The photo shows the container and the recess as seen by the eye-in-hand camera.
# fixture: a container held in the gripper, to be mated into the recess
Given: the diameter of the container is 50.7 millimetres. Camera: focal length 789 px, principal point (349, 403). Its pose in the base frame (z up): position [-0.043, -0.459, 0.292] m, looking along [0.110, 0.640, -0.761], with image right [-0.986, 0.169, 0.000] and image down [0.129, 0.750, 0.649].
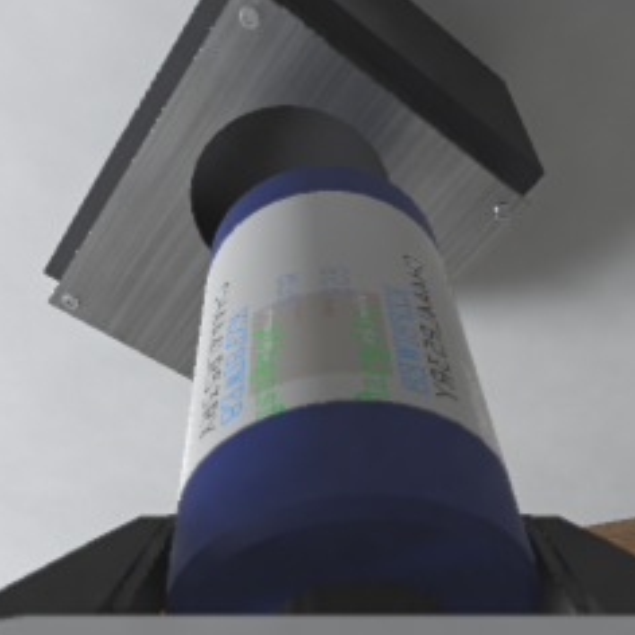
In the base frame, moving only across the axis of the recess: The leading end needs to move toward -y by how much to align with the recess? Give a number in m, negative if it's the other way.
-0.0035
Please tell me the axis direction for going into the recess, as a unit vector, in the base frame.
[0.00, 0.00, -1.00]
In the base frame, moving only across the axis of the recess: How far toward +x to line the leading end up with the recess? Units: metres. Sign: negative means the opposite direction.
0.0107
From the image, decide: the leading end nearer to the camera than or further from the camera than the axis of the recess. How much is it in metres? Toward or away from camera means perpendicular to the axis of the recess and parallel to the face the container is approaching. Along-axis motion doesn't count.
nearer, 0.0064 m
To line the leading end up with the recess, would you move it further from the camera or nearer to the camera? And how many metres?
further, 0.0064 m
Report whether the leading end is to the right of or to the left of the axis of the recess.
right
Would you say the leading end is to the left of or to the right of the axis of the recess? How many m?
right, 0.0093 m
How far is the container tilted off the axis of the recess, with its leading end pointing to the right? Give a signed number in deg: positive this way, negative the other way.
-4
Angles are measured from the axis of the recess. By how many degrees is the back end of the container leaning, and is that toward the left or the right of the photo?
4°, toward the right.
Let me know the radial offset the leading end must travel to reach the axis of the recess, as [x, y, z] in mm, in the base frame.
[10.7, 3.5, 0.0]
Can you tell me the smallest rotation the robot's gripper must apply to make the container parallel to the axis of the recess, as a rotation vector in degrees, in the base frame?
[0, 4, 0]
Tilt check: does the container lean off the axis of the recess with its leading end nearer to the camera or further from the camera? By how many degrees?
further, 1°
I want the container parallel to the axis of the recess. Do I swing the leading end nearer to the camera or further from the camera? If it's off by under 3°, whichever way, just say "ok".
ok
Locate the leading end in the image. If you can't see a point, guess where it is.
(324, 269)
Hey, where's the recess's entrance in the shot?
(291, 206)
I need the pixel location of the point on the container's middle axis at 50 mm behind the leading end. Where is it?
(337, 416)
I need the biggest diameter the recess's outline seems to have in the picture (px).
204 px
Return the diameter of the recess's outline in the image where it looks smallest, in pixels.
185 px
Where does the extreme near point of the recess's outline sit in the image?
(298, 106)
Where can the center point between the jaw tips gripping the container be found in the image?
(349, 540)
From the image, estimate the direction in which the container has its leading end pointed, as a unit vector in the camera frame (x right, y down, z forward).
[-0.07, -0.65, 0.76]
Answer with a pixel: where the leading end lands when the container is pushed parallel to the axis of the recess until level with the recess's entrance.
(328, 188)
